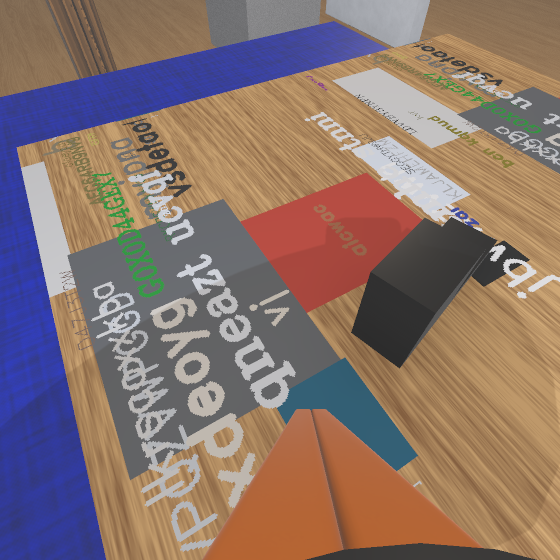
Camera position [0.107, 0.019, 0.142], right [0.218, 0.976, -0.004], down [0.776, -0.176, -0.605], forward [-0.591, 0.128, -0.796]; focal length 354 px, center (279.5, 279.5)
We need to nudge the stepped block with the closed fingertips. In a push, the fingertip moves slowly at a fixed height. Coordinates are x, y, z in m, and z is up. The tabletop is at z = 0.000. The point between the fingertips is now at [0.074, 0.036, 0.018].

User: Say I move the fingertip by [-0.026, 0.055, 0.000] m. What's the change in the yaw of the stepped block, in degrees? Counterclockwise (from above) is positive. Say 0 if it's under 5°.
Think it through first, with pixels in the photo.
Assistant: The push goes from [310, 416] to [424, 322].
In the photo, it goes mostly right.
The center of mass is at [422, 285].
The push's line passes below the center of mass.
Pushing right, below the center of mass, turns it counterclockwise.
Answer: 13

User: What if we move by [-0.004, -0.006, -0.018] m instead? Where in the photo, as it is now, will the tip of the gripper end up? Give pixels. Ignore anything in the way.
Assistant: [290, 423]

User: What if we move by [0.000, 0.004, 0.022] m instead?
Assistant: [330, 390]
